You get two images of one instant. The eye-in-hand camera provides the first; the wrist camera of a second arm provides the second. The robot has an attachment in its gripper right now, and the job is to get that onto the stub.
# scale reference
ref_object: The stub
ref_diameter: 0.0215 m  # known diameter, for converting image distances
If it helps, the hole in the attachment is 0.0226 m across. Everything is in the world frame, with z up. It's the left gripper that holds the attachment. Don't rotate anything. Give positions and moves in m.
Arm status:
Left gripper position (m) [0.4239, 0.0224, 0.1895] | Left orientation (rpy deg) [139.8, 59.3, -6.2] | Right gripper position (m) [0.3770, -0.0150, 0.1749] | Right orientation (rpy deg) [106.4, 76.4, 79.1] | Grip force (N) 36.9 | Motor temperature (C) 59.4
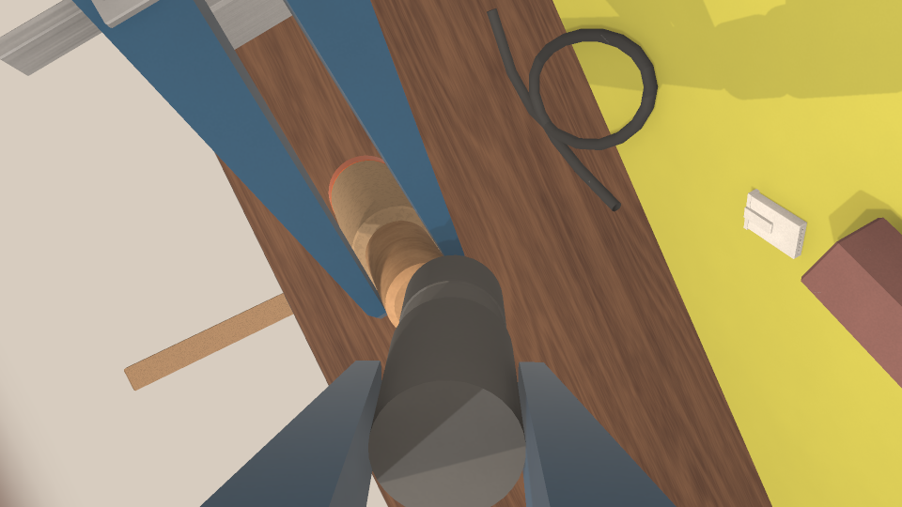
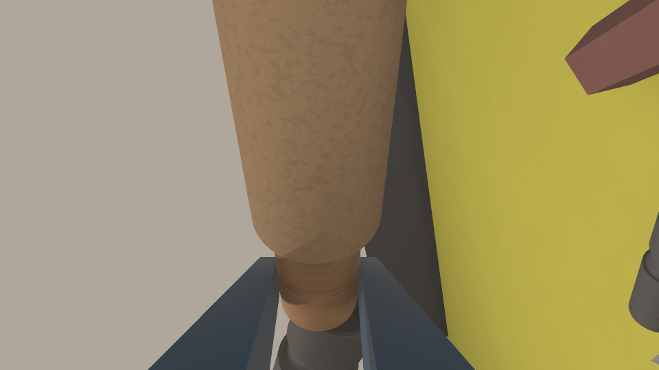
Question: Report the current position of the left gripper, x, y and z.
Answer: [0.4239, 0.0224, 0.1895]
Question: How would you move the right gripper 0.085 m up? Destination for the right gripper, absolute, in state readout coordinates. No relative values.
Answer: [0.3770, -0.0150, 0.2599]
